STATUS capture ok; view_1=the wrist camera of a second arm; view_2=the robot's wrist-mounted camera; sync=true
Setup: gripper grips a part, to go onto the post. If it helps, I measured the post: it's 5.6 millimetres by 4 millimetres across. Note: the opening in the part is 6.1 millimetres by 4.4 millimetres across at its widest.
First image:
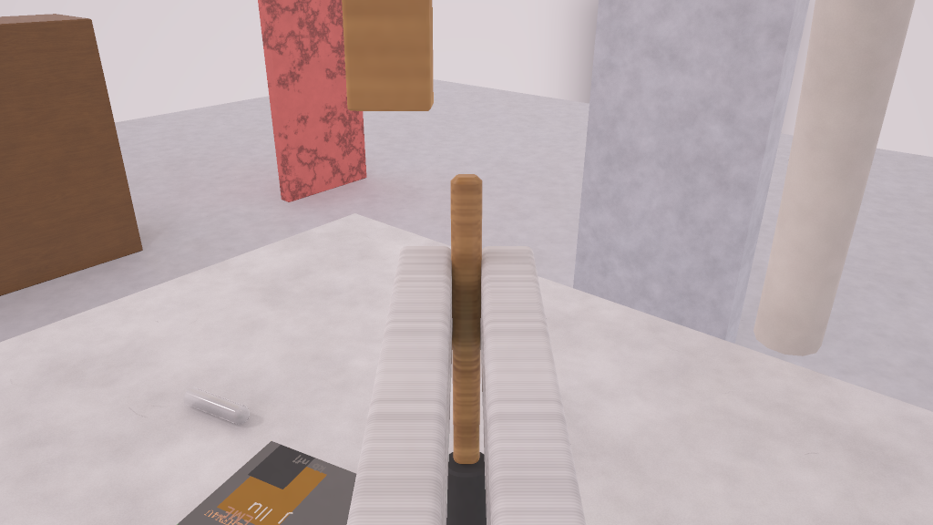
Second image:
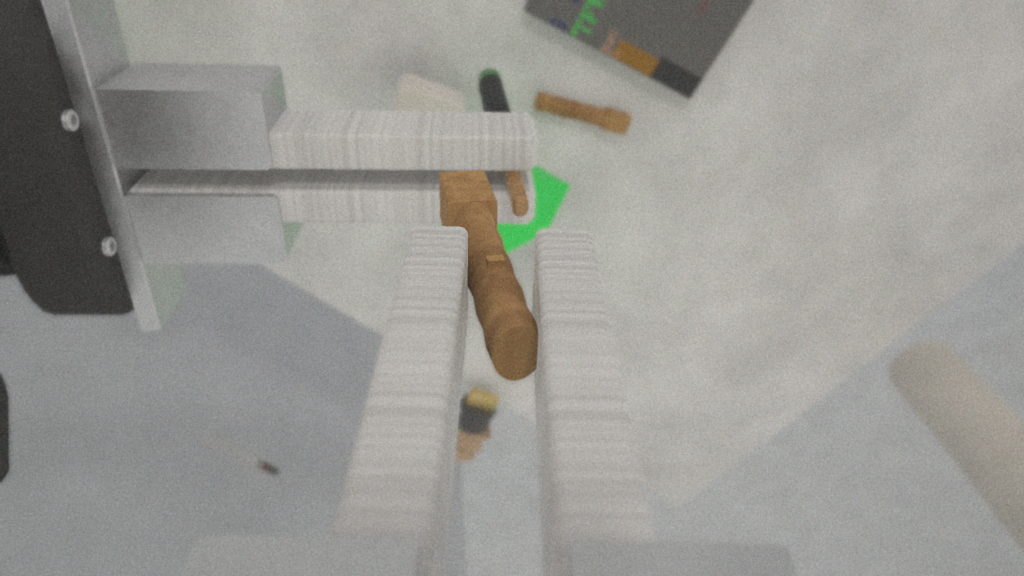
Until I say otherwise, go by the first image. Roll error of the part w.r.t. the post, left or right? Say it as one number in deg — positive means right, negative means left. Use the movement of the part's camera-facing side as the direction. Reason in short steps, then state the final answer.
Across its leading end, its midline runs from [352, 107] to [432, 107]
Matched to the post, that would run from [352, 107] to [432, 107]
So it's rolled about 0°
Answer: 0
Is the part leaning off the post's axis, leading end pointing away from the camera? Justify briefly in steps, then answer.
Leading end at [392, 107]
10 mm back along its center line: [390, 33]
If it were straight, that would be at [388, 34]
The difference has a component of 1.0 px away from the camera
At about 0.89 px/mm, that's 1.0 / 0.89 = 1.1 mm
Its rear end leans asin(1.1 / 10) = 6° that way, so its leading end points toward the camera
Answer: No
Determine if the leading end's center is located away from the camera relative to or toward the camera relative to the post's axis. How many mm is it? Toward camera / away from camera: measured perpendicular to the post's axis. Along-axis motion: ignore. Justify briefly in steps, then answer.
The first image: leading end at [392, 107], post at [466, 175]
The second image: leading end at [461, 194], post at [520, 208]
Let g be the gap along the axis, d the offset away from the first image's camera, and s the offset to the right in the first image
s ≈ -11.4 mm
In the first image it looks 9.7 mm out along the axis: 0.95 g + 0.3 d + 0.02 s = 9.7
In the second image it looks -11.7 mm across the axis (right is positive): 0.98 d - 0.2 s = -11.7
Solving: g = 15.0 mm, d = -14.3 mm
Answer: Toward, 14.3 mm
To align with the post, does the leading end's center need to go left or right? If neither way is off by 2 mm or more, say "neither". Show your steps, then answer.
Leading end at [392, 107], post at [466, 175]
Gap along the axis ≈ 14.9 mm
Pushed straight on, it lands at [397, 205]
Its miss has a component of 69.7 px left
Scale that way ≈ 6.11 px/mm
Offset = 69.7 / 6.11 = 11.4 mm
Answer: Right
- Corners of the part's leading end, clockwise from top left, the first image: [346, 111], [358, 104], [433, 104], [430, 111]
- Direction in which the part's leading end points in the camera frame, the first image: [-0.01, 0.95, 0.33]
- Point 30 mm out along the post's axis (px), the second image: [536, 270]
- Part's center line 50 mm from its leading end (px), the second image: [507, 326]
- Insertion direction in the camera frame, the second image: [-0.10, -0.53, 0.84]
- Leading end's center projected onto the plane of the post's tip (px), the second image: [459, 168]
